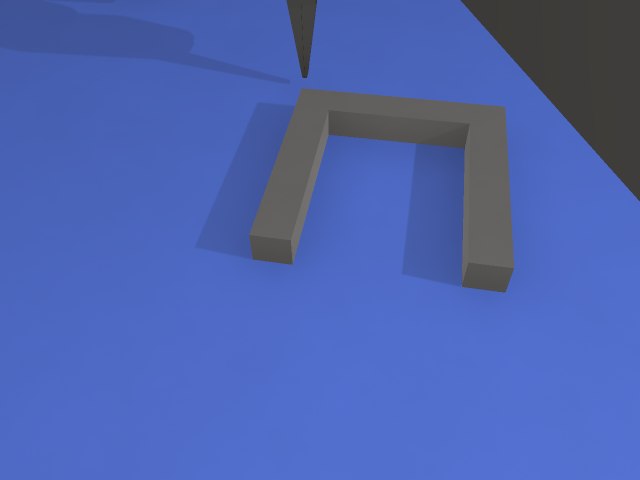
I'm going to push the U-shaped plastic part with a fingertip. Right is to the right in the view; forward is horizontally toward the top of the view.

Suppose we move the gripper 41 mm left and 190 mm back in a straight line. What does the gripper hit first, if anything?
Nothing
